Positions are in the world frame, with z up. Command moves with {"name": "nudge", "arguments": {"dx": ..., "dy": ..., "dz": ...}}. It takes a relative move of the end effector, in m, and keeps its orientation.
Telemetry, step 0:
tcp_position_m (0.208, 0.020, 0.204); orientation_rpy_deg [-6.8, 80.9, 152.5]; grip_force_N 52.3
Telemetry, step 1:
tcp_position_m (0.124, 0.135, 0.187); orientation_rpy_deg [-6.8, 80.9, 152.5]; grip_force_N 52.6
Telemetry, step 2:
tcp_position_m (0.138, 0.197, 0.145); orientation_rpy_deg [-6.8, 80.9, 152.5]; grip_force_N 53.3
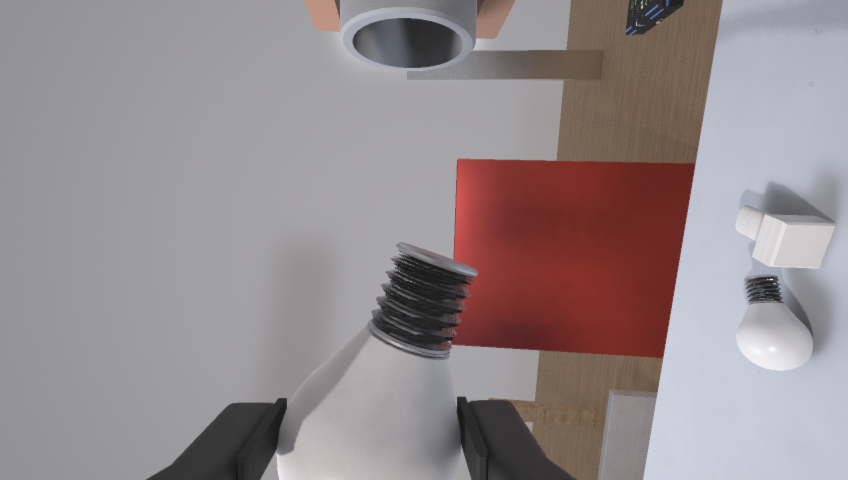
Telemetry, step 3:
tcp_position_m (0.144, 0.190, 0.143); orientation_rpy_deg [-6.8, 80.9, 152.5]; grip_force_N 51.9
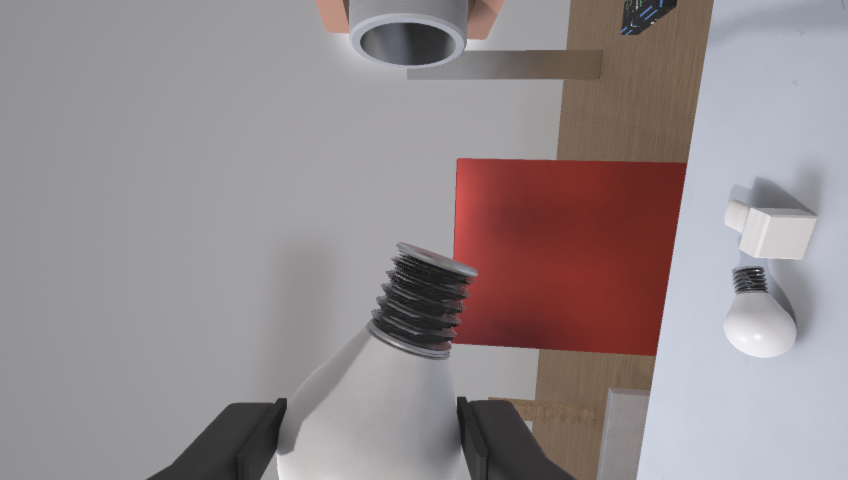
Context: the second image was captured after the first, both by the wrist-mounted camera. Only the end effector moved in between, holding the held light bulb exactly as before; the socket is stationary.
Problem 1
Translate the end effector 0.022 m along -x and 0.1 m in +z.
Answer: {"name": "nudge", "arguments": {"dx": -0.022, "dy": 0.000, "dz": 0.100}}

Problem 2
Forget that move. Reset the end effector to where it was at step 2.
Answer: {"name": "nudge", "arguments": {"dx": -0.006, "dy": 0.007, "dz": 0.002}}
